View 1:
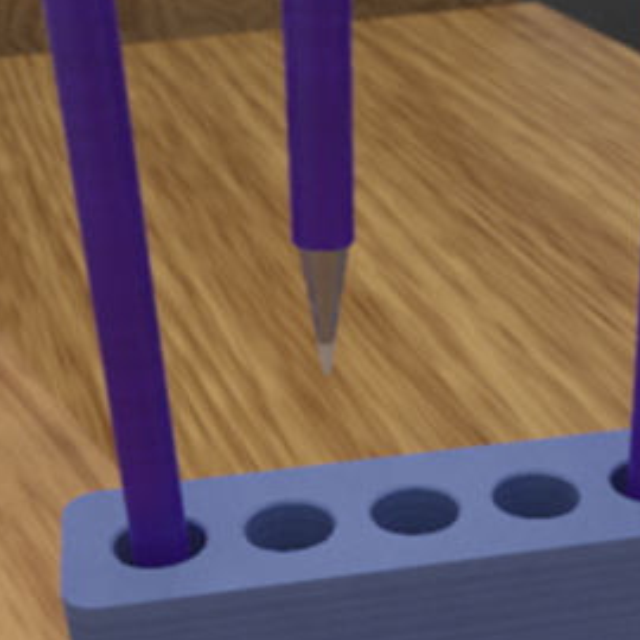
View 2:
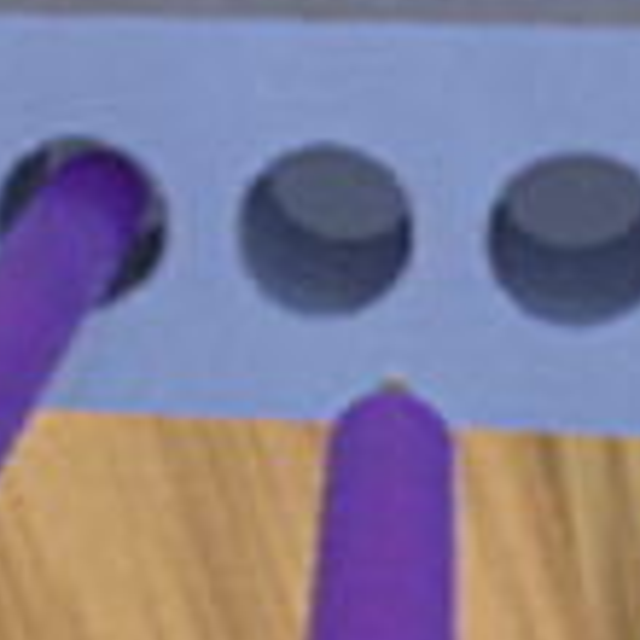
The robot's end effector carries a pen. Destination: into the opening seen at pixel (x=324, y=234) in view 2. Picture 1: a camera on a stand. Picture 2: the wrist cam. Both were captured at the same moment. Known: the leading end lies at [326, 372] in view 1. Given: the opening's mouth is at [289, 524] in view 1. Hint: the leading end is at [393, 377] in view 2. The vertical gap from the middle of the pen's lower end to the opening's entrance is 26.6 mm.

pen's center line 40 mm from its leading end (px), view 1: [318, 77]
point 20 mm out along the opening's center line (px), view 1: [278, 405]
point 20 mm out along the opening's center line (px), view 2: [306, 290]
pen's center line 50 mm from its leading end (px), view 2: [382, 601]
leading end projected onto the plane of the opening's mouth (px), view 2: [409, 294]
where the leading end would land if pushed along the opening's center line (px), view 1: [337, 535]
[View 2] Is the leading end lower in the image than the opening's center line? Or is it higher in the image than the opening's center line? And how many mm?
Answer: lower, 4 mm
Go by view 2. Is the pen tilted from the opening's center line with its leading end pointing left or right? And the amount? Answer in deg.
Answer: left, 2°
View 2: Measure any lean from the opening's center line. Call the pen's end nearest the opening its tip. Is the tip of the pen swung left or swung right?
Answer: It's swung left.
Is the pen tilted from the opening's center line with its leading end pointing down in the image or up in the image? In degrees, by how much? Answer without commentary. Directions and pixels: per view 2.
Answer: up, 1°
